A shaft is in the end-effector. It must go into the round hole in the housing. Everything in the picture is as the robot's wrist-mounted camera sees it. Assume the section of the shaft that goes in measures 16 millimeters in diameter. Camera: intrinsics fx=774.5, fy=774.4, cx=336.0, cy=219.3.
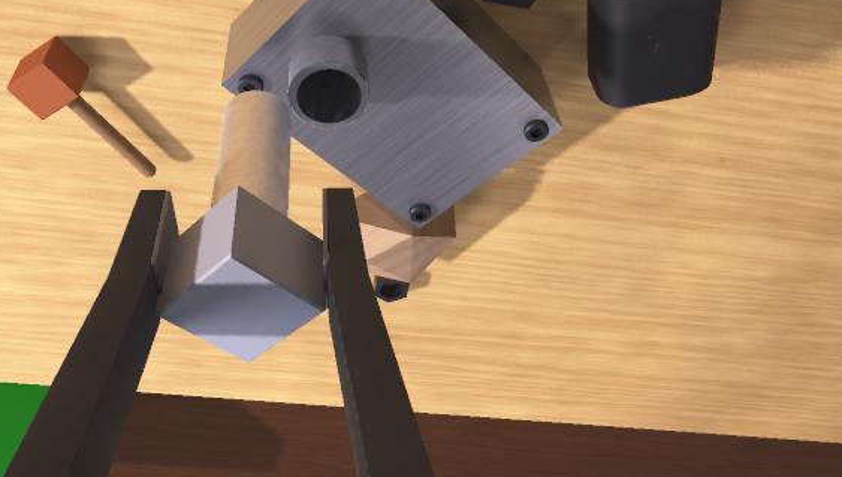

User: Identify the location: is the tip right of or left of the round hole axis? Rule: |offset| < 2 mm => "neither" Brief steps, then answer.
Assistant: Tip at [258, 115], round hole at [329, 97]
Gap along the axis ≈ 8.7 mm
Pushed straight in, it lands at [260, 93]
Its miss has a component of 69.2 px left
Scale that way ≈ 4.06 px/mm
Offset = 69.2 / 4.06 = 17.0 mm
Answer: Left

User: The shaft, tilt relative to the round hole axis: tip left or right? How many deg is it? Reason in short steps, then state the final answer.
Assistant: Tip at [258, 115]
50 mm back along its center line: [244, 271]
If it were straight, that would be at [244, 271]
The difference has a component of 0.0 px right
At about 5.25 px/mm, that's 0.0 / 5.25 = 0.0 mm
Its back end leans asin(0.0 / 50) = 0° that way
Answer: 0 deg

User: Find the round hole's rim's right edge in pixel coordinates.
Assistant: [361, 98]

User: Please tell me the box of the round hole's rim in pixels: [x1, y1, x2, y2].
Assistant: [296, 69, 361, 123]

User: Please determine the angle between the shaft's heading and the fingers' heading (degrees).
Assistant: 0

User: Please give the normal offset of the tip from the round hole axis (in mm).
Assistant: 17.0
